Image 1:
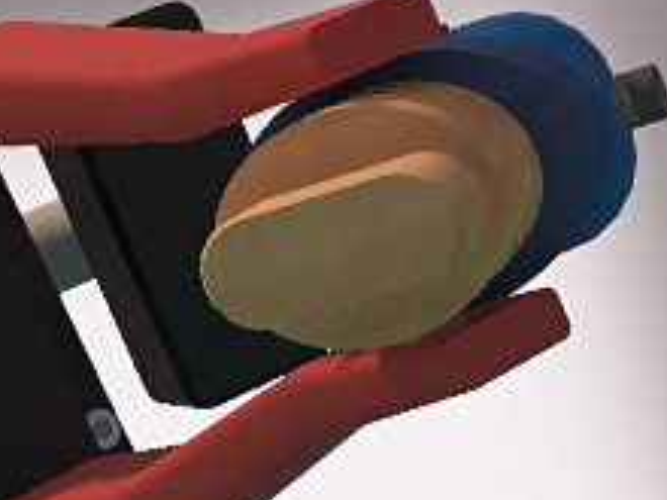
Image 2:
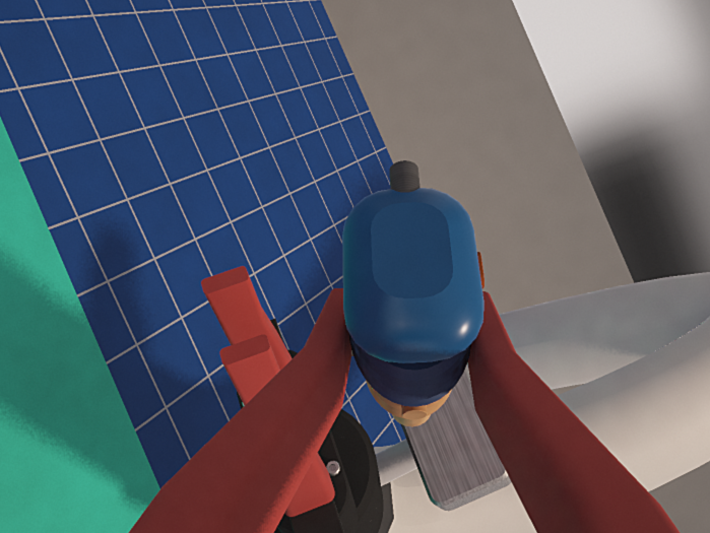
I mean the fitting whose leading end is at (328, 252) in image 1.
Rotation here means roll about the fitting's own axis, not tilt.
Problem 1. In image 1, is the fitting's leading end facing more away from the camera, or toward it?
toward

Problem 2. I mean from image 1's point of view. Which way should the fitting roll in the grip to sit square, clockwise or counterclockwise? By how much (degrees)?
counterclockwise, 4°

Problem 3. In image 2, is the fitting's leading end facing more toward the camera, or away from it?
away
